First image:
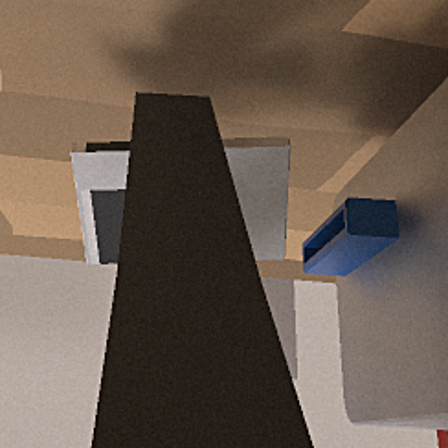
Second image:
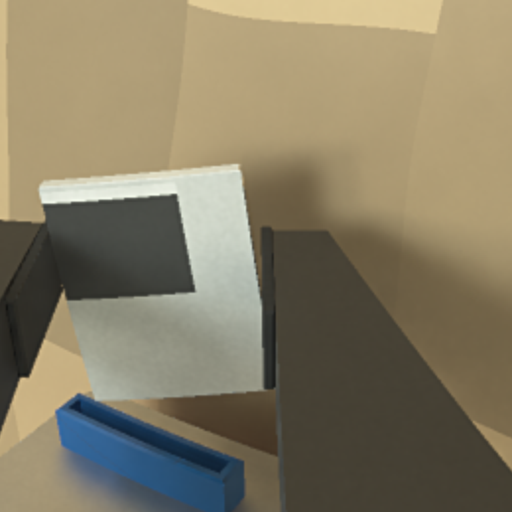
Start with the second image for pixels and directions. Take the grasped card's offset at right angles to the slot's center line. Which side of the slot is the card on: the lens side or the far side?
the far side
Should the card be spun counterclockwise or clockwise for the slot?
Clockwise
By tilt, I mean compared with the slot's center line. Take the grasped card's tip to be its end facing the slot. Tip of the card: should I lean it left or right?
Left.
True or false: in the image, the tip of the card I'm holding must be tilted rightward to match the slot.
False
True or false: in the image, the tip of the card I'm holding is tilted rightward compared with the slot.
True
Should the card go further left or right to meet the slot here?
left
